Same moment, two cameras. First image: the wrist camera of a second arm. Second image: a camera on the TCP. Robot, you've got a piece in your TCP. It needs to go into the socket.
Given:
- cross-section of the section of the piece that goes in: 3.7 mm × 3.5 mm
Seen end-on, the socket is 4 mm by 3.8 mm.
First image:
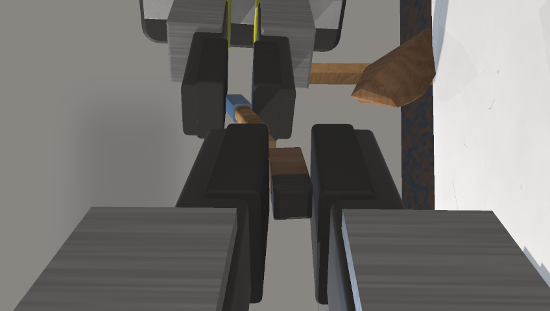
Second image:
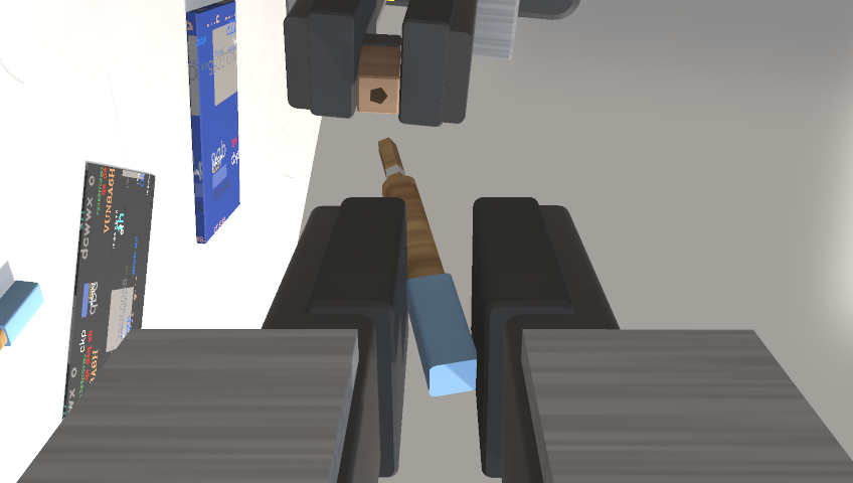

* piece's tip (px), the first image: [271, 145]
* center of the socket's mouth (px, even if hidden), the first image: [284, 162]
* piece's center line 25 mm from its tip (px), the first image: [252, 124]
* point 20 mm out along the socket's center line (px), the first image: [278, 135]
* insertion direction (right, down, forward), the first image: [0.07, 0.39, -0.92]
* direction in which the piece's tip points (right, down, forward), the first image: [0.27, 0.32, -0.91]
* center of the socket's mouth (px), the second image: [378, 95]
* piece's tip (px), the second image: [386, 144]
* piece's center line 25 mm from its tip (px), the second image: [409, 225]
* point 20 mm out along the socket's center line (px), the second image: [374, 143]
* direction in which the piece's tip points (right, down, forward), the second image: [-0.20, -0.66, 0.73]
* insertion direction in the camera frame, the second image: [-0.01, -0.61, 0.79]
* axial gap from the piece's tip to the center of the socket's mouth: 16.9 mm
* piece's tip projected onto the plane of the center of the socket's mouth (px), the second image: [388, 104]
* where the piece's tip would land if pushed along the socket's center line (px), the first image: [275, 169]

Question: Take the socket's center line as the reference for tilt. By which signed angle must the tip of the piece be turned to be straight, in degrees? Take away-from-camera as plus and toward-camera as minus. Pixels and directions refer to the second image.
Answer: +3.4°

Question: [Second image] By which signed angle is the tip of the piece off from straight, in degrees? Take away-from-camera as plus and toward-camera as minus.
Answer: -3.4°

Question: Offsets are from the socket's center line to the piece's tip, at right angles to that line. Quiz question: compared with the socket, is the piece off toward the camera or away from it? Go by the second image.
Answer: Away from it

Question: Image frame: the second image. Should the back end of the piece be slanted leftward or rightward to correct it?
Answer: It should be slanted leftward.

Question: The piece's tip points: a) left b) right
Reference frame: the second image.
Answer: a

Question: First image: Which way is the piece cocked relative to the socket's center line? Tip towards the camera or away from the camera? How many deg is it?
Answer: 1.9° towards
